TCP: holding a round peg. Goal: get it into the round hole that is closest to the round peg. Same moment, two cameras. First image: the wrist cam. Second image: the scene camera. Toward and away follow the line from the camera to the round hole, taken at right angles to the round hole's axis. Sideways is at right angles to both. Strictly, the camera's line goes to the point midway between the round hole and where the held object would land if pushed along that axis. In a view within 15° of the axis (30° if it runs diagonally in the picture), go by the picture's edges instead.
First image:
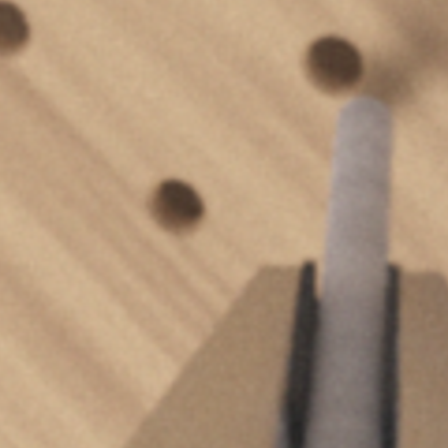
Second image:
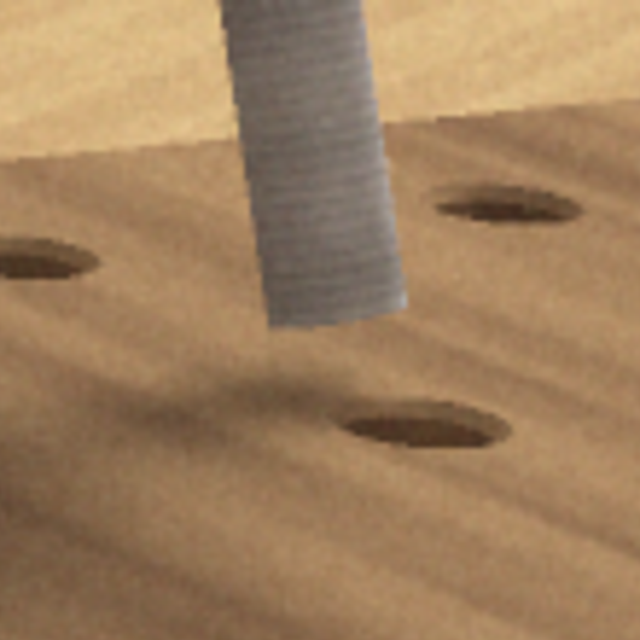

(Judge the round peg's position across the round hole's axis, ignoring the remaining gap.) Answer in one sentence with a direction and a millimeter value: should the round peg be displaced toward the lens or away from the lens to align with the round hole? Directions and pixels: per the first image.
It should be displaced 1.4 mm toward the lens.
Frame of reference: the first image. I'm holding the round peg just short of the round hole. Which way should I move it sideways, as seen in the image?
Left.
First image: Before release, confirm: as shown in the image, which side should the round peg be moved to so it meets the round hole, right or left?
Left
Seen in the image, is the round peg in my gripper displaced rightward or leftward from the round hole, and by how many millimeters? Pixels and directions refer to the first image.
Rightward, 5.5 mm
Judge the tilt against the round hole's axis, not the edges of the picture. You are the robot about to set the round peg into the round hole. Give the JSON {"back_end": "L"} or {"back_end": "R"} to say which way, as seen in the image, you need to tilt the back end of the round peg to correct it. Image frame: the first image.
{"back_end": "L"}
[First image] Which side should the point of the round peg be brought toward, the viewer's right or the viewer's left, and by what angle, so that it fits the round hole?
The viewer's right, 16°
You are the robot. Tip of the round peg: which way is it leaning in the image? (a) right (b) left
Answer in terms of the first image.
b
